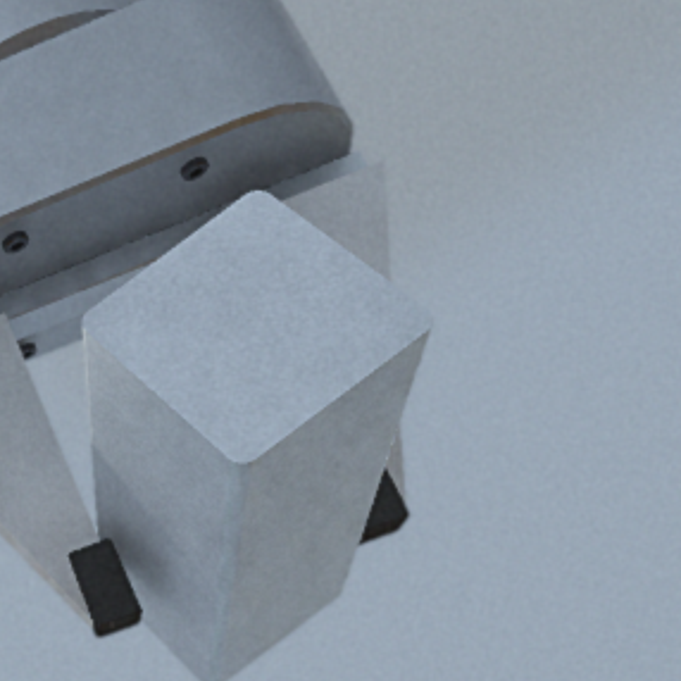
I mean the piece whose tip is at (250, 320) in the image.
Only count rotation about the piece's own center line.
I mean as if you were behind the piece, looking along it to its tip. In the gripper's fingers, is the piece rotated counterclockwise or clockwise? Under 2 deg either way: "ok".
clockwise
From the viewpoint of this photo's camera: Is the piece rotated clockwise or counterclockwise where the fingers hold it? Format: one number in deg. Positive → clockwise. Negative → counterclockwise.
-18
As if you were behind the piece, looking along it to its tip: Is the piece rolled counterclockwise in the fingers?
no
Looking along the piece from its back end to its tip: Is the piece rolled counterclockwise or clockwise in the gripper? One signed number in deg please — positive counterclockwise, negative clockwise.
-18
